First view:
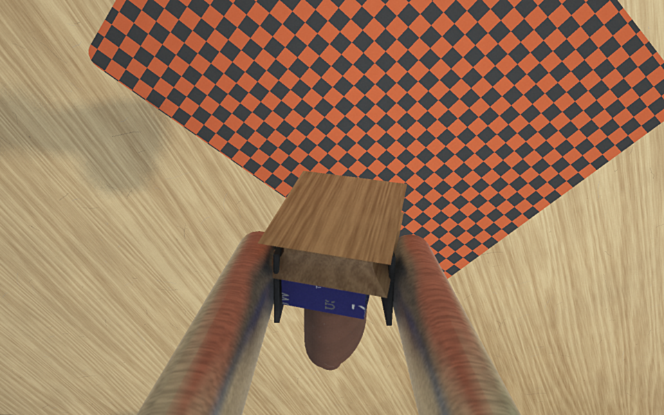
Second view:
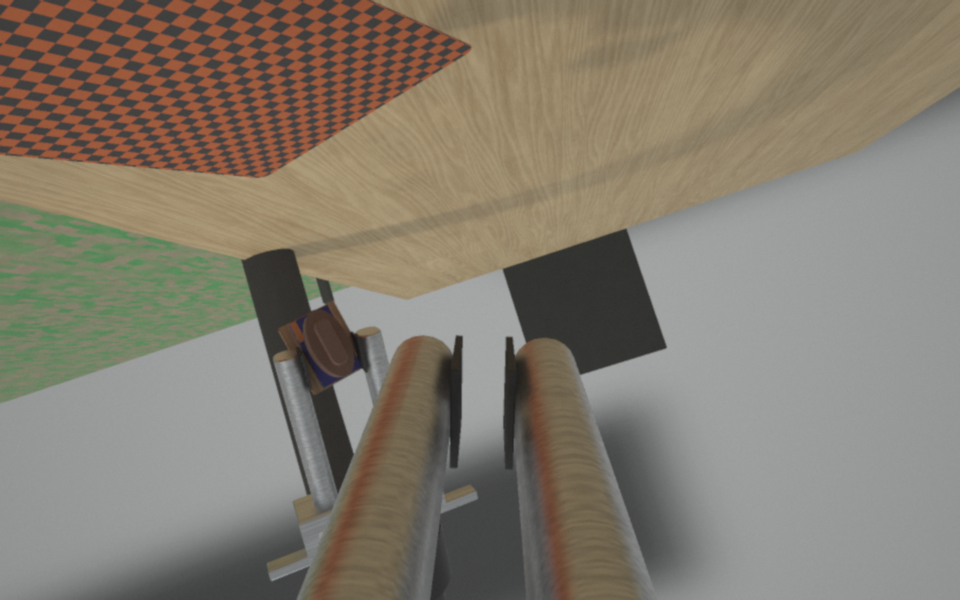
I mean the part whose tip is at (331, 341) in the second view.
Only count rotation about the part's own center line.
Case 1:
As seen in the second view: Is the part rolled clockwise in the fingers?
no

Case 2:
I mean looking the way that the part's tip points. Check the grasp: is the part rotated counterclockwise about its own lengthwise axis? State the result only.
no
